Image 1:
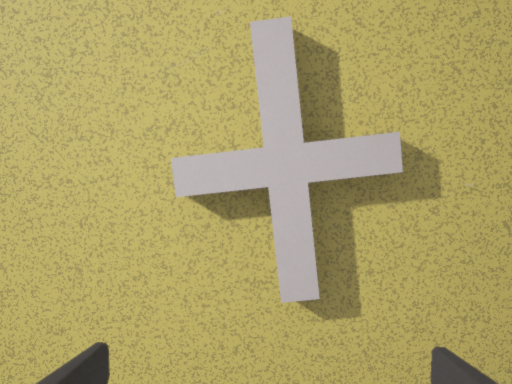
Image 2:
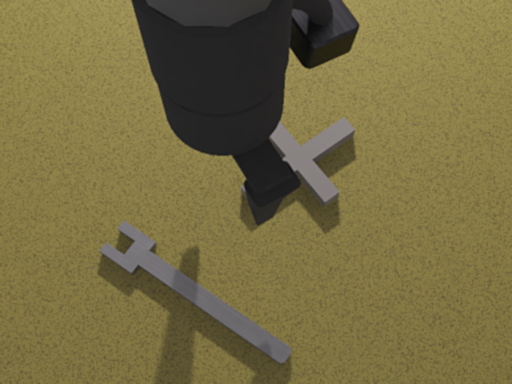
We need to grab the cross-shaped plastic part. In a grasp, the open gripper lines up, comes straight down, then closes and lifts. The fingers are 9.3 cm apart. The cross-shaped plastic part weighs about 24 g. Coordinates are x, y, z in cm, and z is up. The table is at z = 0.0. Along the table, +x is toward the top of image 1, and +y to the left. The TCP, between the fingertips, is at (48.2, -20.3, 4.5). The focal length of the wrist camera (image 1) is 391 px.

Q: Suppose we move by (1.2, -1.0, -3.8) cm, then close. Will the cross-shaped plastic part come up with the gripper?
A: Yes.

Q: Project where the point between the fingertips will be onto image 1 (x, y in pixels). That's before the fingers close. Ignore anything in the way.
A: (295, 280)

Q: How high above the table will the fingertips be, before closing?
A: 0.8 cm
